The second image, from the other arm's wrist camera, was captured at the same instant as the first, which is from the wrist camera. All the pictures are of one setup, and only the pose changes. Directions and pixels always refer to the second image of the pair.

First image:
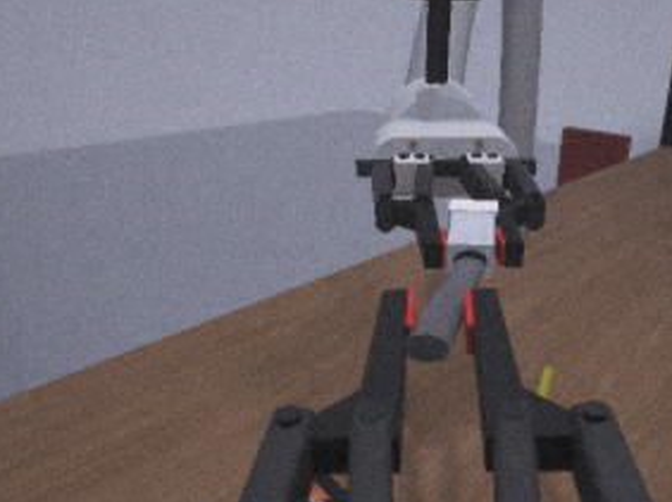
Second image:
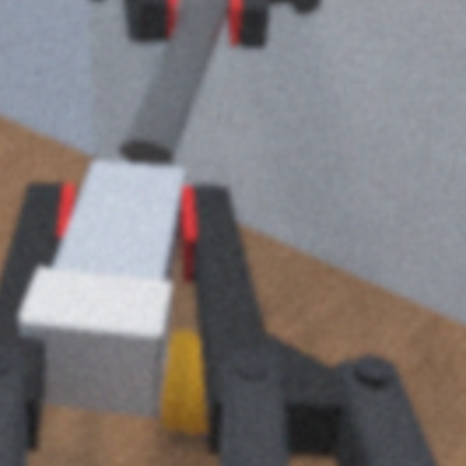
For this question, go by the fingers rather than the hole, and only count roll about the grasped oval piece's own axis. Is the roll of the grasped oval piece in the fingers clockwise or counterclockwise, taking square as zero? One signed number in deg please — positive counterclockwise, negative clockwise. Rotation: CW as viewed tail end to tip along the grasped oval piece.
-1.4
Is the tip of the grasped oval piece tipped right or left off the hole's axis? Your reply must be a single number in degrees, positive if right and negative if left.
-4.3
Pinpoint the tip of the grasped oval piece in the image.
[146, 154]
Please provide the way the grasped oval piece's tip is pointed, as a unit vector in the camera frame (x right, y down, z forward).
[-0.26, 0.58, -0.77]
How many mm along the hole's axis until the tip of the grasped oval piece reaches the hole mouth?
11 mm

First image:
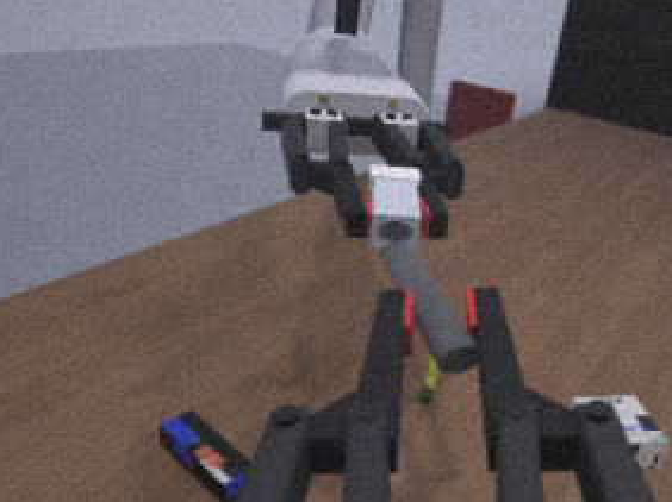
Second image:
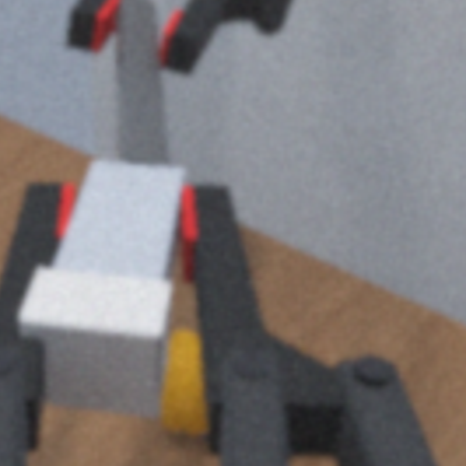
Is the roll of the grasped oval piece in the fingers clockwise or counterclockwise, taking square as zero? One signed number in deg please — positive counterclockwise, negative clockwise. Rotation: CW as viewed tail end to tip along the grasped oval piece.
10.8
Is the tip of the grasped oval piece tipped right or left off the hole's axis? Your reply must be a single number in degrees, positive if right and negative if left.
11.0
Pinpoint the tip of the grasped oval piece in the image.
[145, 175]
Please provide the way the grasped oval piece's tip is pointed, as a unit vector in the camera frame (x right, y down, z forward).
[0.02, 0.58, -0.82]
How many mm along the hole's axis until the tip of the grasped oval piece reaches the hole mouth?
10 mm
